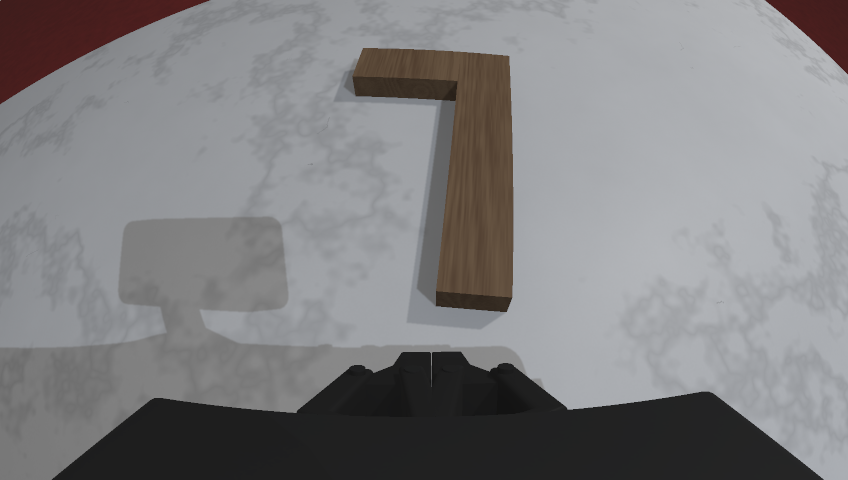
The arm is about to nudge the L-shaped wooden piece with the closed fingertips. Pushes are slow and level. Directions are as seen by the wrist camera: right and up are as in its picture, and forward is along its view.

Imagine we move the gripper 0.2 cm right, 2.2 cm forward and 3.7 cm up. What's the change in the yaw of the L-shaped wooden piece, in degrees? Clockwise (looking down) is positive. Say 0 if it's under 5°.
0

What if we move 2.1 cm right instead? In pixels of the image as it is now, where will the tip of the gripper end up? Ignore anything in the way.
(495, 374)
